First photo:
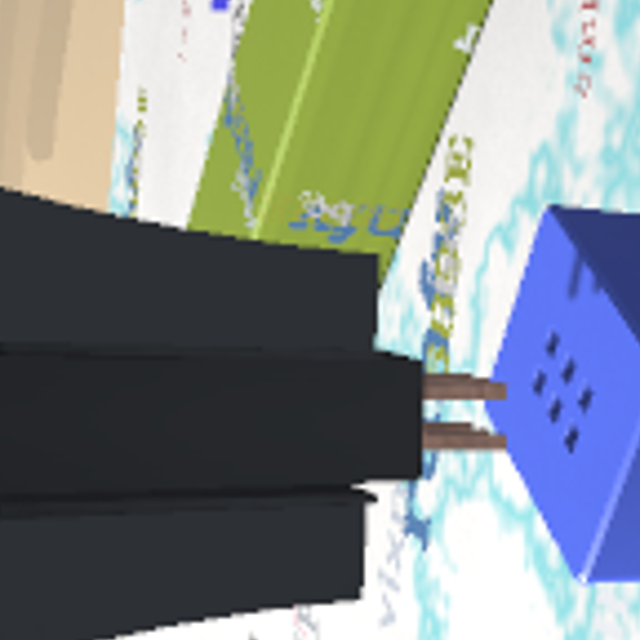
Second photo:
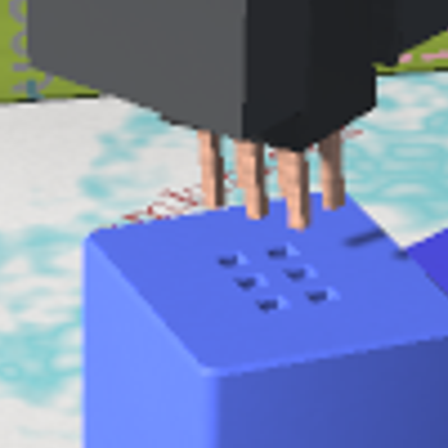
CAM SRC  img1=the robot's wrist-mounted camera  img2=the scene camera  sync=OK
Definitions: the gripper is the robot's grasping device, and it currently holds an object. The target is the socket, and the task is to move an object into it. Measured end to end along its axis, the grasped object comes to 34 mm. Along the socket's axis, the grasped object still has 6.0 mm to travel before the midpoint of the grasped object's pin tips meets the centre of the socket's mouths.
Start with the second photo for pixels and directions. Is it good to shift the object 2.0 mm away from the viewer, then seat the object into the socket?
No. Swing the object's tail end 5° to the right, pivoting on its tip. Roll it 30° clockwise, as seen from its tail end. Then make that move, and push it straight in.
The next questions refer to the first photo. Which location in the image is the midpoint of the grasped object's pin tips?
[488, 411]
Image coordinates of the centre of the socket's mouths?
[560, 388]
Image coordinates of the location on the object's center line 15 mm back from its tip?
[264, 413]
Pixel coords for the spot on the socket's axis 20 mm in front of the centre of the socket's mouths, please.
[281, 379]
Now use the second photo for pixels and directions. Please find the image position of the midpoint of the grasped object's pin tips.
[274, 205]
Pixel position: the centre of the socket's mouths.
[275, 276]
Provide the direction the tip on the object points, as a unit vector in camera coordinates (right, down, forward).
[0.13, 0.83, 0.54]
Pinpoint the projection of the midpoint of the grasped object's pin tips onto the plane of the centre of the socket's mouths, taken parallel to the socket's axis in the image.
[272, 289]
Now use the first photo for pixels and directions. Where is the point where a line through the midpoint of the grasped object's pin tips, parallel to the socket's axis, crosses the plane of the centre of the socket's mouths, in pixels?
[565, 413]
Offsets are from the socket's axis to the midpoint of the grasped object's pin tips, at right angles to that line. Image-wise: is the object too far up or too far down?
Too far down
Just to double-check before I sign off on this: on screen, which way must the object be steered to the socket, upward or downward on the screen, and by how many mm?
Upward, 1.8 mm
